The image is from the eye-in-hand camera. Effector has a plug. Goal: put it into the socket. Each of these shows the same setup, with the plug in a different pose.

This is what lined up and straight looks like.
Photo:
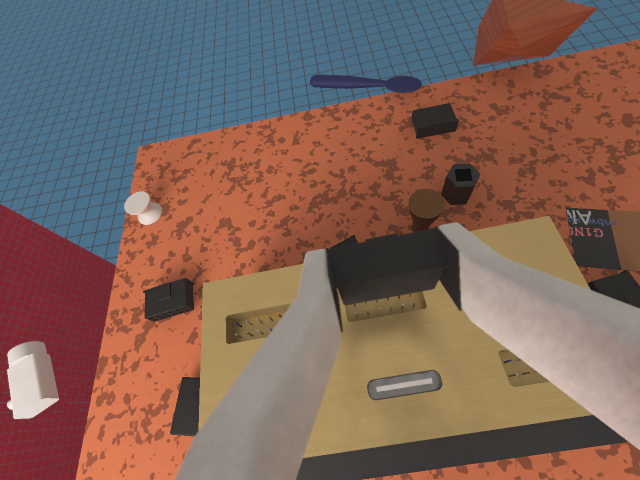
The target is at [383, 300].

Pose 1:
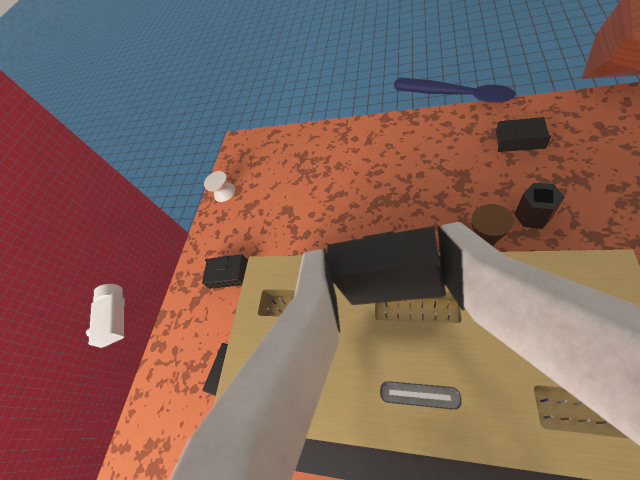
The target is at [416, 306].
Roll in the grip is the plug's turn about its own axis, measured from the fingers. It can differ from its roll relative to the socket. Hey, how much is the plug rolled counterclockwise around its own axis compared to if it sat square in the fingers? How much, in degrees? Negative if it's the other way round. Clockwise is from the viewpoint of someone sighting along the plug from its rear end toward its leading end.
-12
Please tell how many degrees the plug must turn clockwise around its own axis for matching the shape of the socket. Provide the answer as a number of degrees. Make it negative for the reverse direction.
3
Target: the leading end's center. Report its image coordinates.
[395, 285]
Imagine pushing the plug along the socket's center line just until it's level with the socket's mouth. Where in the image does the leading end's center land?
[398, 307]

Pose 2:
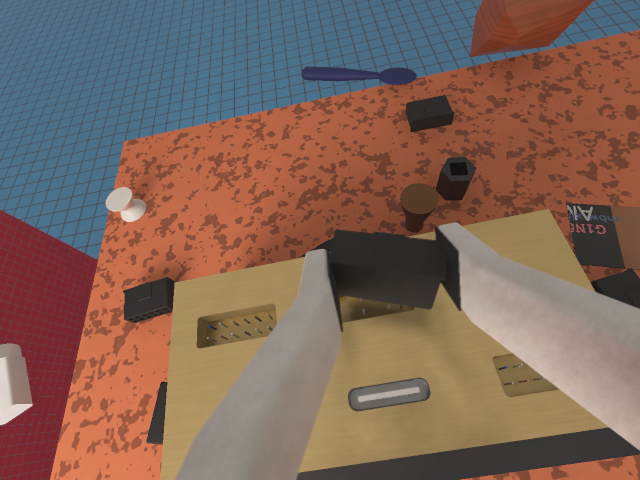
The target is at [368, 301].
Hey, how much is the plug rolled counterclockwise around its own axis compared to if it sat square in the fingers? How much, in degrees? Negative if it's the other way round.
-20
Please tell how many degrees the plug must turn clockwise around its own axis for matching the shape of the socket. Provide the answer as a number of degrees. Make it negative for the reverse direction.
-20
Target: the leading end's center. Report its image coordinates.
[384, 286]
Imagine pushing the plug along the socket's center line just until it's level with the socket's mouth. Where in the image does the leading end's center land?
[384, 297]

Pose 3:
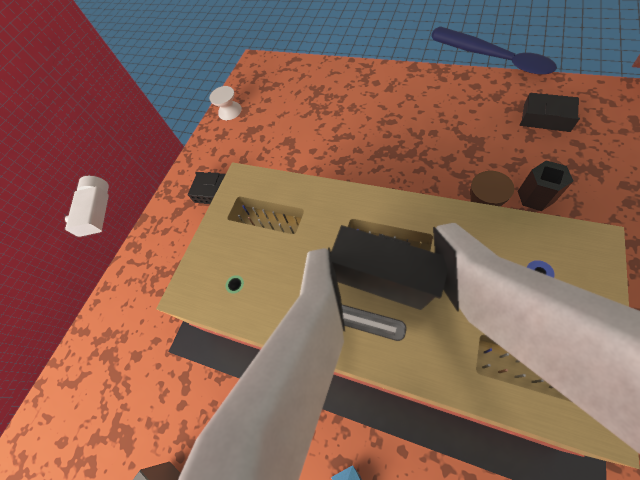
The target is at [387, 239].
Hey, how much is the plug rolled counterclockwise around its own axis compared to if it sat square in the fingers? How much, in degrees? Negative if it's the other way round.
-29
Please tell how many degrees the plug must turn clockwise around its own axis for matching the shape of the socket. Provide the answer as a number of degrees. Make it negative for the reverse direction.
-3
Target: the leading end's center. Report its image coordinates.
[381, 279]
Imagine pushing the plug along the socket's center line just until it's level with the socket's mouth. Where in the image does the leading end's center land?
[381, 283]

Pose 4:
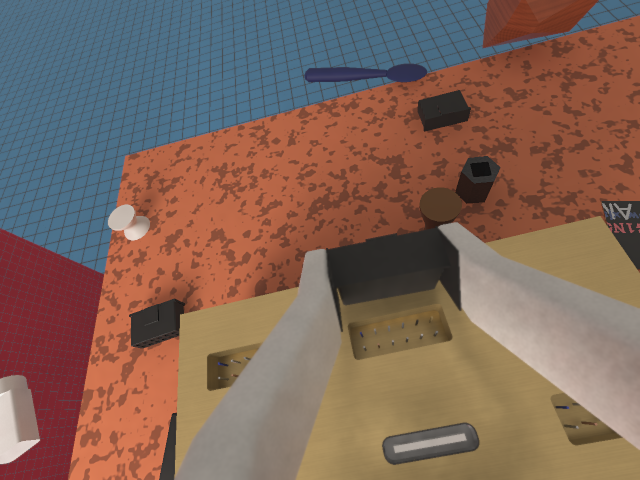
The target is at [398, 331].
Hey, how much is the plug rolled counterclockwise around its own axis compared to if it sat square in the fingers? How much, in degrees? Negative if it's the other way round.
0
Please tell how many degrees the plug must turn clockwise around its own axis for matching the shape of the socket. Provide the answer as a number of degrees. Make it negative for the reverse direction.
-2
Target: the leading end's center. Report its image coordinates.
[385, 281]
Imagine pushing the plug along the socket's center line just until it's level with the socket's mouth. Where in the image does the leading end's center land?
[385, 284]

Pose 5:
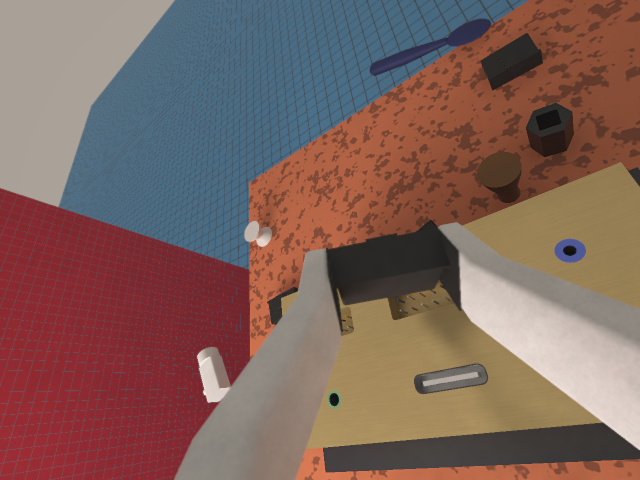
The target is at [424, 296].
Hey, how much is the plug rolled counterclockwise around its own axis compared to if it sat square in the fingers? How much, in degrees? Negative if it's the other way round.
0
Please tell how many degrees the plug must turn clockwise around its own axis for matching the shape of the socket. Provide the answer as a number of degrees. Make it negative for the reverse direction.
0
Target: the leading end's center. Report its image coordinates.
[385, 281]
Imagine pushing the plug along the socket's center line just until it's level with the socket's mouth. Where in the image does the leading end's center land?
[419, 298]

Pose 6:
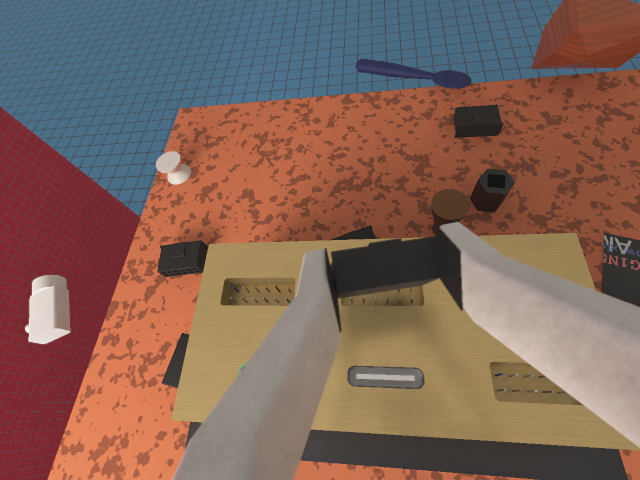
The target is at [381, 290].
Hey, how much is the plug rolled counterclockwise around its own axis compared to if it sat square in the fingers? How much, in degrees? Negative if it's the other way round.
-1
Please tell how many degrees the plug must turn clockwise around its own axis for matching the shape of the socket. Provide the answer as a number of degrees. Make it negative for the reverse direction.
11
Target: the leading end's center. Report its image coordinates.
[376, 275]
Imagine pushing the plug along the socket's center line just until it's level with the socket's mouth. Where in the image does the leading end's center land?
[376, 291]

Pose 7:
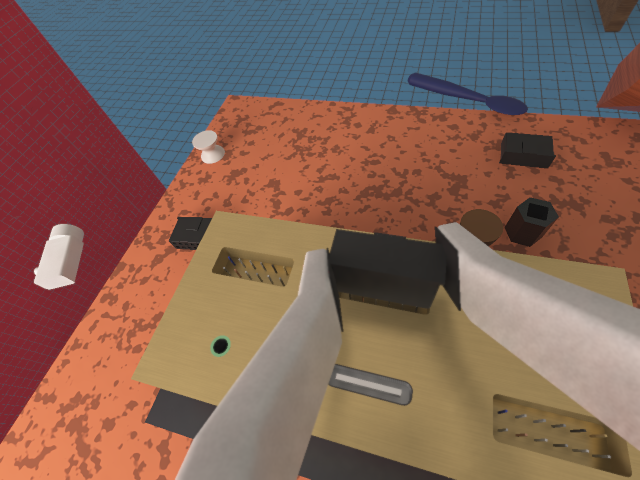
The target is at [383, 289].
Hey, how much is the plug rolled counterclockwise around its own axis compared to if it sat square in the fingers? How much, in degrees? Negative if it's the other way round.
-22
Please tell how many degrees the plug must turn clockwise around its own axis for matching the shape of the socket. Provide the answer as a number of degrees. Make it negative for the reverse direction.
0
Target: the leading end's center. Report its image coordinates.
[384, 284]
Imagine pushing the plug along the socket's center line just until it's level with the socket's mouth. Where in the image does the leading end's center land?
[383, 290]
